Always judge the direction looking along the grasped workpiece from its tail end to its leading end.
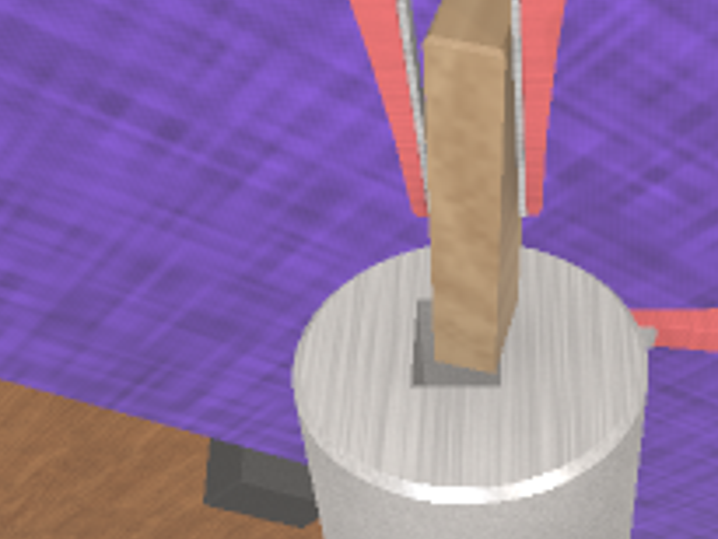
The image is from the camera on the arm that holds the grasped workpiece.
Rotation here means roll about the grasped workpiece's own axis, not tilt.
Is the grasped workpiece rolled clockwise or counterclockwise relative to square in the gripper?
Clockwise
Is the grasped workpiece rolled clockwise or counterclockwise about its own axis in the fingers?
Clockwise
